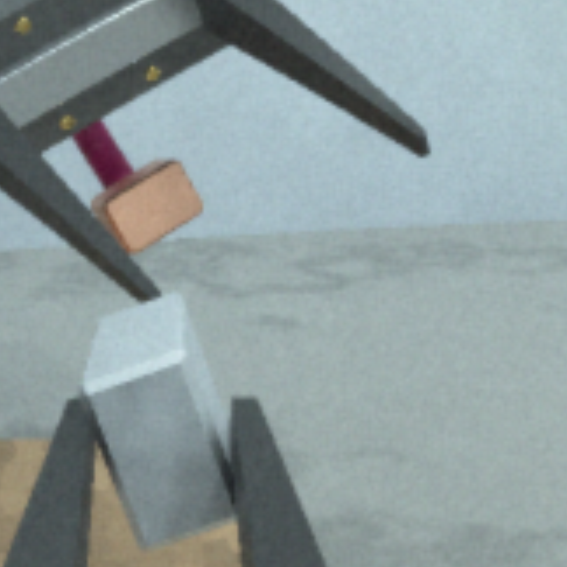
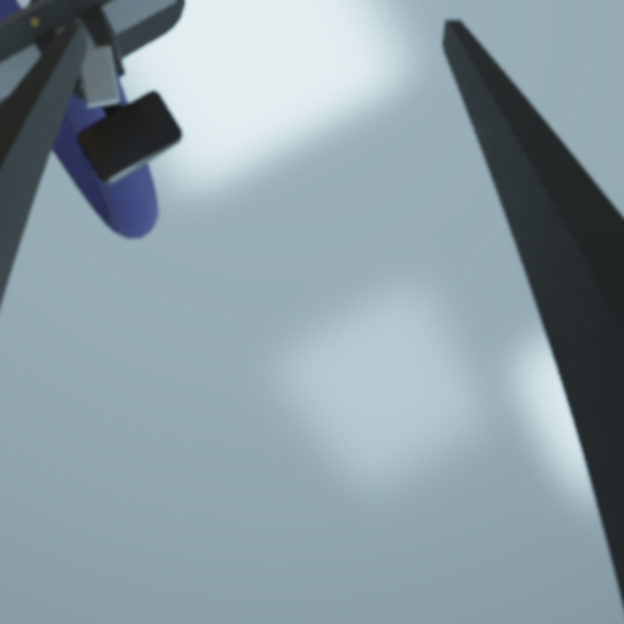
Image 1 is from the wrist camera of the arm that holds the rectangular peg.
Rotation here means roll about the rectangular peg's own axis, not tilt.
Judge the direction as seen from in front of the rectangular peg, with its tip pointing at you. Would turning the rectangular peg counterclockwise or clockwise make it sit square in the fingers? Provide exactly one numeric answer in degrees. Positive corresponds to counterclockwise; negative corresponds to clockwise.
19.5
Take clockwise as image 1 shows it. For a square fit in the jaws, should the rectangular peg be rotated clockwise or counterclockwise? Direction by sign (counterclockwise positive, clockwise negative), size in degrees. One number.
-19.5
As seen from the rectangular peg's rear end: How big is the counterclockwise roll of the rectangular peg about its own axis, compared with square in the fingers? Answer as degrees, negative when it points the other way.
19.5
